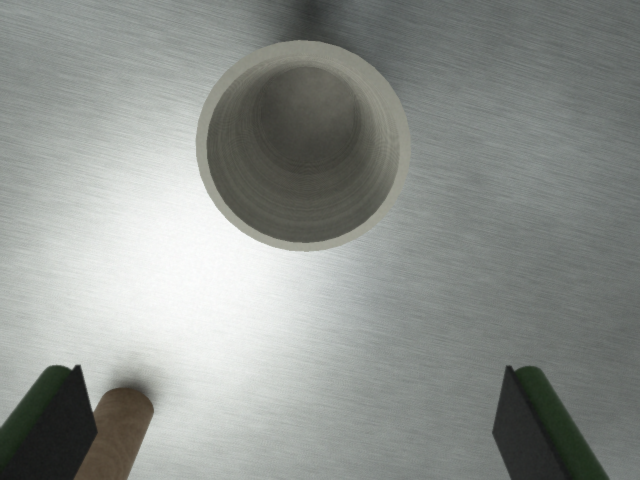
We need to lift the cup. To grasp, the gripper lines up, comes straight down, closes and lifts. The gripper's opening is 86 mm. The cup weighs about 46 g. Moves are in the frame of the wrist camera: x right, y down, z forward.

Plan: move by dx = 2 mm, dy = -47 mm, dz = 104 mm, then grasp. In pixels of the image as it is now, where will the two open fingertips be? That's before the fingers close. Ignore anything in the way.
[211, 207] and [414, 208]

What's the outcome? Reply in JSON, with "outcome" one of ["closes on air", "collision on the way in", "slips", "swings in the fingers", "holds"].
{"outcome": "slips"}

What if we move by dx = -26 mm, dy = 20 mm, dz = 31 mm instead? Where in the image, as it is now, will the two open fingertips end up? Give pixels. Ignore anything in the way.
[48, 434] and [363, 434]

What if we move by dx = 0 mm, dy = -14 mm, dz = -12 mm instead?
[59, 347] and [521, 348]

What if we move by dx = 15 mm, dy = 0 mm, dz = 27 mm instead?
[196, 365] and [518, 366]
